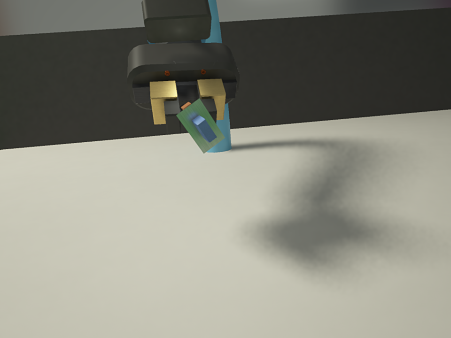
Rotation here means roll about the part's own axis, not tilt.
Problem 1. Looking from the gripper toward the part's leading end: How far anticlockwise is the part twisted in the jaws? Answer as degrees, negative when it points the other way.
-31

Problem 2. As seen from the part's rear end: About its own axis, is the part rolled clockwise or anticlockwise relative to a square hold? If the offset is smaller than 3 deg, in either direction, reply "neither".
Clockwise

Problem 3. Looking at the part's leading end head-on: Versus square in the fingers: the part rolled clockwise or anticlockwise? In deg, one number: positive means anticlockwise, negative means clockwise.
31

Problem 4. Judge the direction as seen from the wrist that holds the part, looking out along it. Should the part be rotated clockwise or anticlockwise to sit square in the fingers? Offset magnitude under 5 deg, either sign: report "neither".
Anticlockwise
